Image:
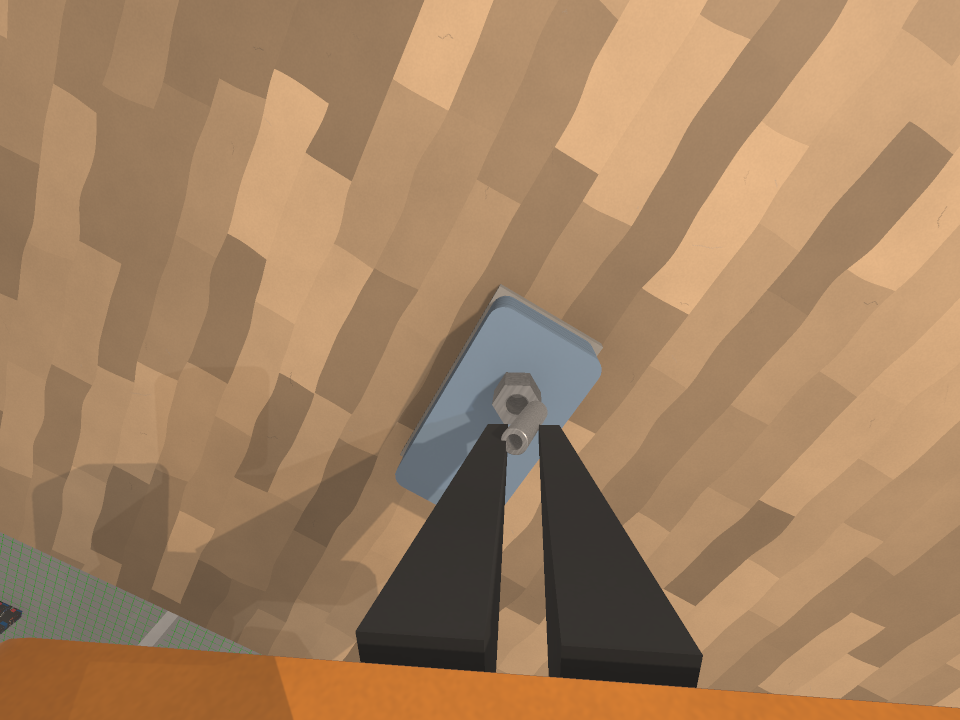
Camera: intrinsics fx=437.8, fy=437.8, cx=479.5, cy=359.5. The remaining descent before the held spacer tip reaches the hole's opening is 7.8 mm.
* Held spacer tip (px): (536, 411)
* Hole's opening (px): (516, 405)
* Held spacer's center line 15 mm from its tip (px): (526, 425)
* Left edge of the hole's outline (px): (505, 405)
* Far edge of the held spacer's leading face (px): (535, 422)
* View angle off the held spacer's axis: 19°
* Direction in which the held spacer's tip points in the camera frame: [0.31, -0.16, 0.94]
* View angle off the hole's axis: 26°
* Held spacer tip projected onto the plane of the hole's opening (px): (535, 401)
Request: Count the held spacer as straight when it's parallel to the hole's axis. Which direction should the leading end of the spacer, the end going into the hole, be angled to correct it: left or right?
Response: left
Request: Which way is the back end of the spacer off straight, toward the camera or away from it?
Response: Toward the camera, by 10°.
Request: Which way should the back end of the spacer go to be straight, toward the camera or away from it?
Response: Away from the camera, by 10°.
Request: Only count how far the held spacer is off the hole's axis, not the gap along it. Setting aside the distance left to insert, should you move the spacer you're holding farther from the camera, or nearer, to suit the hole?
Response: Farther
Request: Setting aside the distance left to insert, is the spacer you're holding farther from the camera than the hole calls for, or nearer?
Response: Nearer
